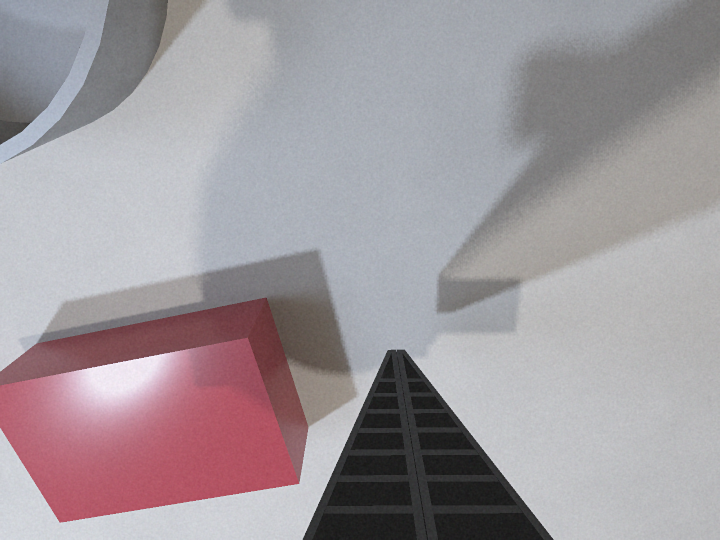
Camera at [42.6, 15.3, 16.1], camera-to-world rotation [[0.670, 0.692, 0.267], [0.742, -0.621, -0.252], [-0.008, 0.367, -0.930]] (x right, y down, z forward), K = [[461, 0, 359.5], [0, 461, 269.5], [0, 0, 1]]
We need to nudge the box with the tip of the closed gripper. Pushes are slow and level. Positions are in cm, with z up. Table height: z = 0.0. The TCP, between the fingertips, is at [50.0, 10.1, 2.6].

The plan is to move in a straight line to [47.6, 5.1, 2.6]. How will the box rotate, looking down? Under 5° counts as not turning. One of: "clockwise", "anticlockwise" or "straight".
straight

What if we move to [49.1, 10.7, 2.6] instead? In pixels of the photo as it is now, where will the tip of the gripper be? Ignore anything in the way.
[392, 341]
